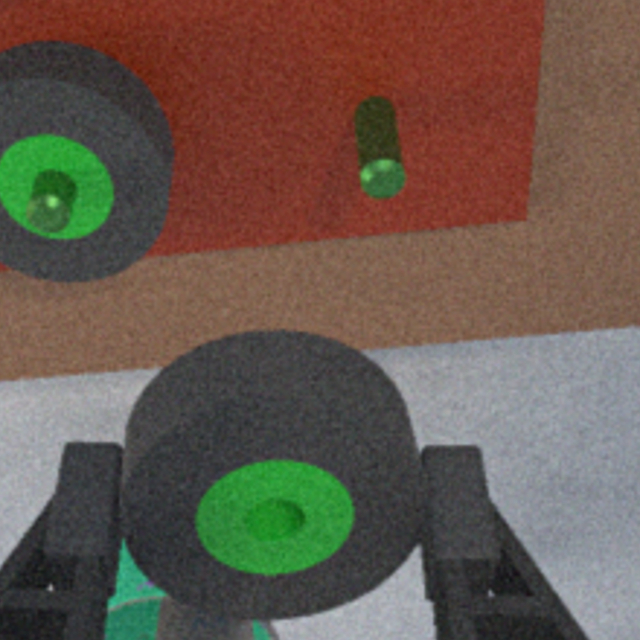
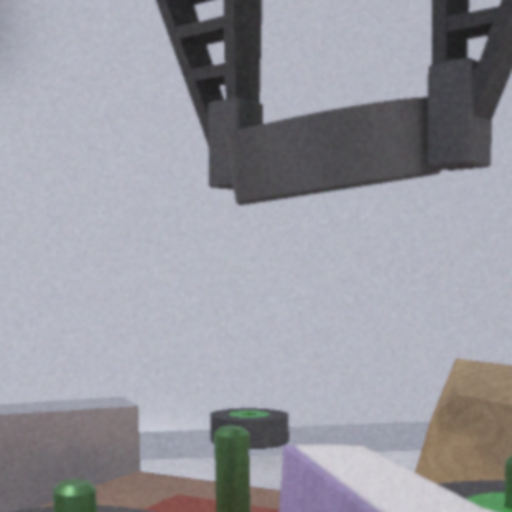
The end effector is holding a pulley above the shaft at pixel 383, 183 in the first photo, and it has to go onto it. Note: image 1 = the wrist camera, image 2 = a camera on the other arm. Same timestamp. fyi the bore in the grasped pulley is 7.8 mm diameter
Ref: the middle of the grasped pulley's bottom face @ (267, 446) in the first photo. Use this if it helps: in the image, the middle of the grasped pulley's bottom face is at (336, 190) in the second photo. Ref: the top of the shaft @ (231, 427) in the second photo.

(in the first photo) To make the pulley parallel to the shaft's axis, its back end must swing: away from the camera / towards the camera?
away

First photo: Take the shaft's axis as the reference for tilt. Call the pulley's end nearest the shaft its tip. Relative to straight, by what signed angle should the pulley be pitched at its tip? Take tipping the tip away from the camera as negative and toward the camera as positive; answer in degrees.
+5°
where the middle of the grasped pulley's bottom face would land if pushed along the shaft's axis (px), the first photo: (269, 244)
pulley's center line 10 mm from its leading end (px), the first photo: (272, 495)

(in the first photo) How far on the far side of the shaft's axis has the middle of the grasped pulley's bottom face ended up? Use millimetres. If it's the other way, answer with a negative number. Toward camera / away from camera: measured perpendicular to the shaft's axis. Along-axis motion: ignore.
9.8

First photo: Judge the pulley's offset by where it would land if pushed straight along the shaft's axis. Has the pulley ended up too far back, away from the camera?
Yes
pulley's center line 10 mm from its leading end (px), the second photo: (329, 141)
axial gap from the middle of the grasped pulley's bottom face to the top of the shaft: 49.0 mm

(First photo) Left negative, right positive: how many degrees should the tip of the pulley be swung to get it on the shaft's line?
4°

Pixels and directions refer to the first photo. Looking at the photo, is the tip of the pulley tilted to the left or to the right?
To the left.
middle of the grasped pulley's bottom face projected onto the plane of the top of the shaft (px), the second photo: (339, 428)

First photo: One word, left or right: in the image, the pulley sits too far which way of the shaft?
left

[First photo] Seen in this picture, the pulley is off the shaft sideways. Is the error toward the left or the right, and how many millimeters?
Toward the left, 19.5 mm
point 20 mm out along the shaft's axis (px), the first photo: (392, 255)

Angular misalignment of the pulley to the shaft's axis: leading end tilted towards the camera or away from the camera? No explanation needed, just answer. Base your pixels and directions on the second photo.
away

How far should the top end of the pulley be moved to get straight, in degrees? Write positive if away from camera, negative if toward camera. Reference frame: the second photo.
+2°
